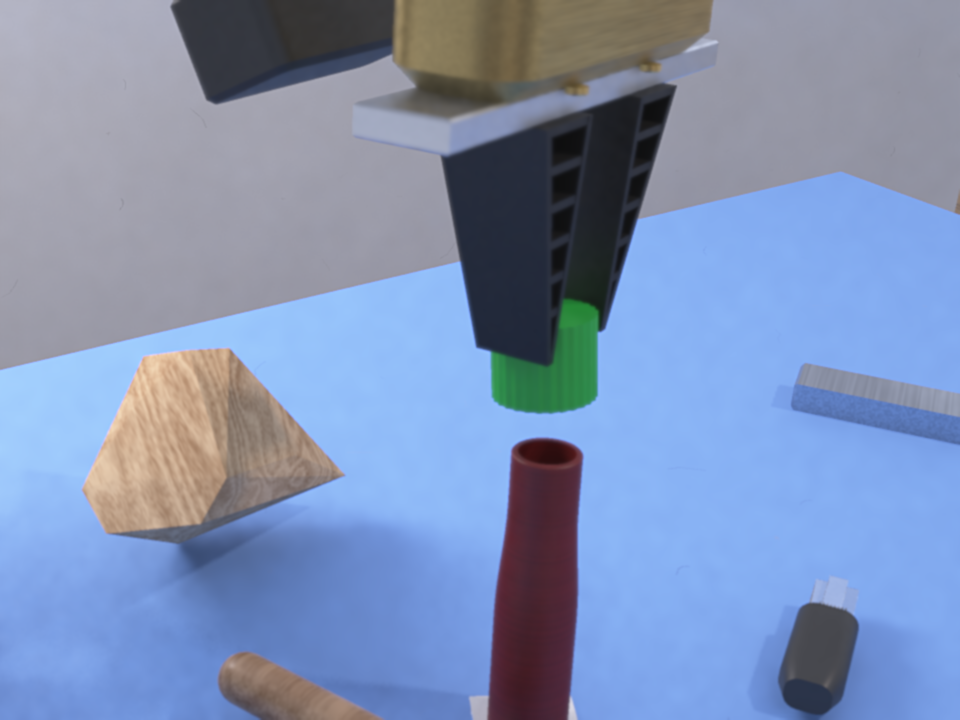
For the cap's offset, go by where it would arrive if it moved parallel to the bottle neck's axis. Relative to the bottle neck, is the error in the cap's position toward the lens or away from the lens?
Away from the lens
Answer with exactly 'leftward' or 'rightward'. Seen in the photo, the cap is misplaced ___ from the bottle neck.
leftward
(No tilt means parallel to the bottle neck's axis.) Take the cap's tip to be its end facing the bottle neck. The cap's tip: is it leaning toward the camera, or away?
toward
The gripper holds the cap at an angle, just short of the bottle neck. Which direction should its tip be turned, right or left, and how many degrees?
Left, 4.5 degrees
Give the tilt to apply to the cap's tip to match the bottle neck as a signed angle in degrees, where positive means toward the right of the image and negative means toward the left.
-4.5°
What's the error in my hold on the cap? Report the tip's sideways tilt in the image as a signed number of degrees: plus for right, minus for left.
4.5°
